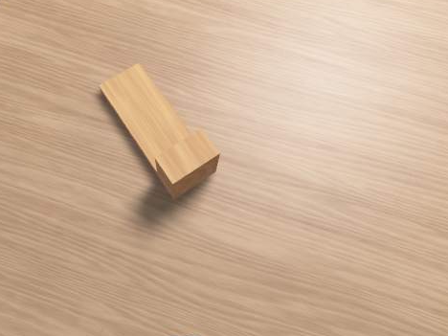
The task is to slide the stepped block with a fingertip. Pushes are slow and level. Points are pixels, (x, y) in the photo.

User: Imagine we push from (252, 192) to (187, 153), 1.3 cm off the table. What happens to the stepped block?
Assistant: It slides along with almost no turn.
